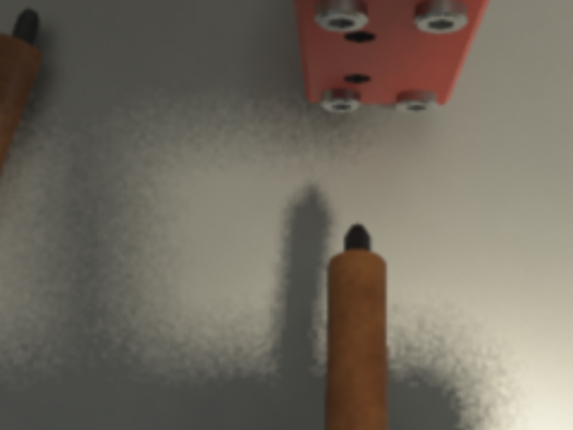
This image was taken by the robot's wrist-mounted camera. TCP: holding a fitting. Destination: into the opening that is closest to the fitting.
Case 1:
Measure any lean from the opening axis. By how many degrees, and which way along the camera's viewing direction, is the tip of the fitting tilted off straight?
26° away from the camera
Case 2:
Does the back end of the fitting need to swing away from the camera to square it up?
Yes
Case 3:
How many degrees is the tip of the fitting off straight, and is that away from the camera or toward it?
26°, away from the camera
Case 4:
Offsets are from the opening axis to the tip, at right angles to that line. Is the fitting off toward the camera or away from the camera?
away from the camera
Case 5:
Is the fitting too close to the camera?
No.
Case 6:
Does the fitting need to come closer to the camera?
Yes.
